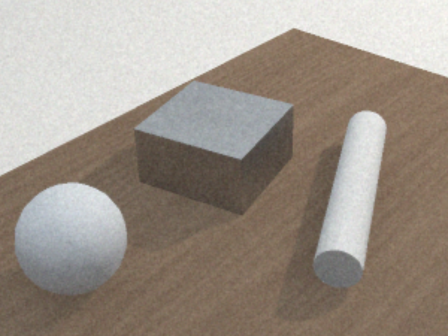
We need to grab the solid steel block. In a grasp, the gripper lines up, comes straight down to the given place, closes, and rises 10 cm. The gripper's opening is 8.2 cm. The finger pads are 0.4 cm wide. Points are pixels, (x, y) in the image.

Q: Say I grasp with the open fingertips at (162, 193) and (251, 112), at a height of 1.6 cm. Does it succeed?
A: Yes.
